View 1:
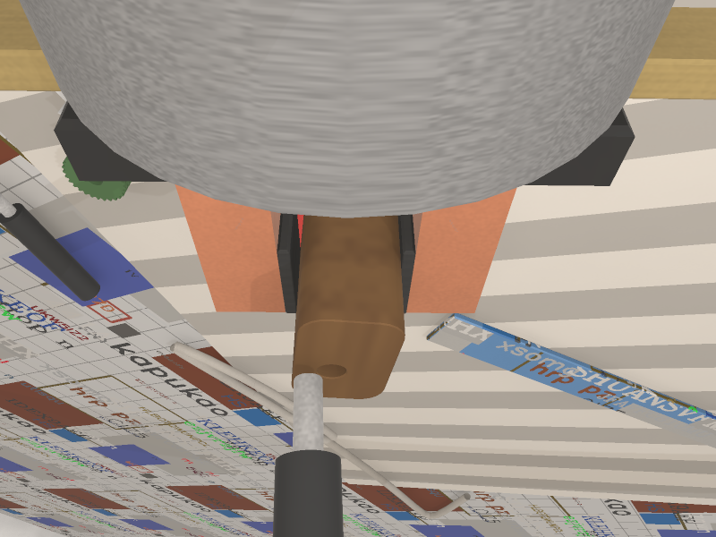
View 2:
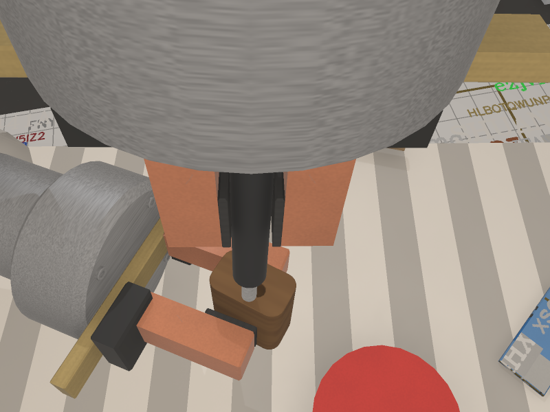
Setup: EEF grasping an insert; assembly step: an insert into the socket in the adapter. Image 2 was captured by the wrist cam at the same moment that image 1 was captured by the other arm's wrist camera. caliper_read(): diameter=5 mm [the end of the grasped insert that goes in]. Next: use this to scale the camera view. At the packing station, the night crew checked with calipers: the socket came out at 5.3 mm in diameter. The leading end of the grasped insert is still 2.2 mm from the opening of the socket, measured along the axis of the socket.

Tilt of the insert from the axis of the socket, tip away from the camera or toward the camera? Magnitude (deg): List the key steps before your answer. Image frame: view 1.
If it were straight, the insert would be seen about 64° from end-on
It's seen about 64° from end-on
Its rear end leans 64 - 64 = 0°
Answer: 0°

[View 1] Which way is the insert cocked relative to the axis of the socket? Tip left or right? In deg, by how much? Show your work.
Tip at x=308, y=379
20 mm back along its center line: x=308, y=497
If it were straight, that would be at x=302, y=497
The difference has a component of 5.6 px right
At about 6.49 px/mm, that's 5.6 / 6.49 = 0.9 mm
Its rear end leans asin(0.9 / 20) = 3° that way, so its tip points left
Answer: left, 3°

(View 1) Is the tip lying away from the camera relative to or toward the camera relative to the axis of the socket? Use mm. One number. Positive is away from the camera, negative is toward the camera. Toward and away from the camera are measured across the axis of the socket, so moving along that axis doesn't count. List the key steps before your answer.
View 1: tip at x=308, y=379, socket at x=331, y=371
View 2: tip at x=249, y=295, socket at x=257, y=289
Let g be the gap along the axis, d the offset away from view 1's camera, and s the offset to the right in view 1
s ≈ -4.1 mm
In view 1 it looks 1.3 mm out along the axis: 0.9 g + 0.44 d + 0.01 s = 1.3
In view 2 it looks -2.9 mm across the axis (right is positive): 0.91 d + 0.41 s = -2.9
Solving: g = 2.1 mm, d = -1.3 mm
Answer: -1.3
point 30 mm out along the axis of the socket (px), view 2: x=258, y=243
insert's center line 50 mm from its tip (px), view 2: x=251, y=199
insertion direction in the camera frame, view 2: [-0.04, 0.60, 0.80]
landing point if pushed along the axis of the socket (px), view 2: x=249, y=298
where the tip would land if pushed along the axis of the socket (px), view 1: x=308, y=367
